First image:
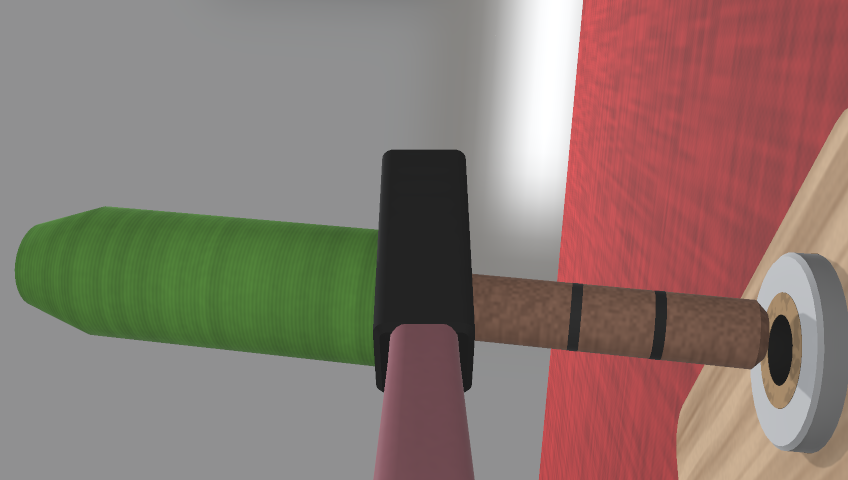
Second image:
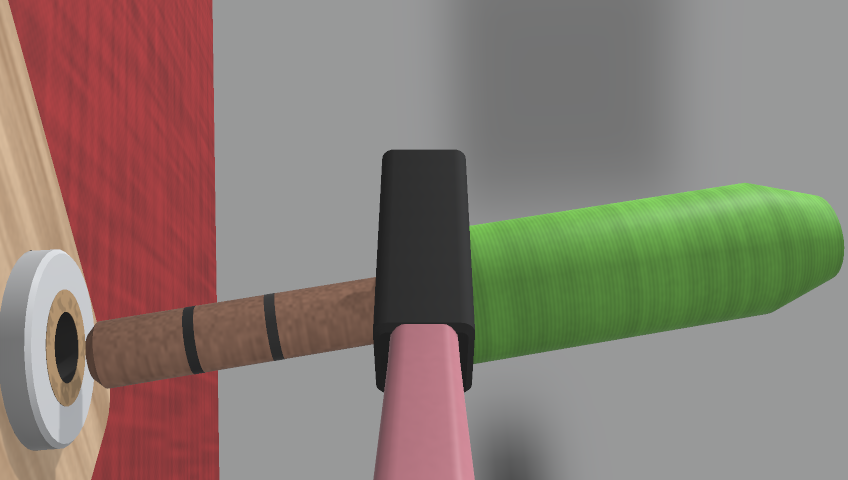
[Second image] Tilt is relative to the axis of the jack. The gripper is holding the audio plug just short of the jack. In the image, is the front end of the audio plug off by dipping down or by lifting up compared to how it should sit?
down
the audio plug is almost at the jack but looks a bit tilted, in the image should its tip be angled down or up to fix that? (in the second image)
its tip should be angled up.
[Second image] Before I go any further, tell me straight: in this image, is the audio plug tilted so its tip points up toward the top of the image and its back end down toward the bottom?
No
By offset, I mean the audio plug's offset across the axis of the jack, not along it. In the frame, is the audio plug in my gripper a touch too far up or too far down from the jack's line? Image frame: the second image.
down
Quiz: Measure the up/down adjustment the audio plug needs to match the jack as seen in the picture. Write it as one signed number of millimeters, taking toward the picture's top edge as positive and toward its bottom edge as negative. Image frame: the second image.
+1.0 mm
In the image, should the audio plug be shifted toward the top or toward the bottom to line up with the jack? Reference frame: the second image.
Toward the top
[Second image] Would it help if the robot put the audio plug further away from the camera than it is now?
No
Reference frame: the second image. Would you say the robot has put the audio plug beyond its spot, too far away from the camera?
Yes
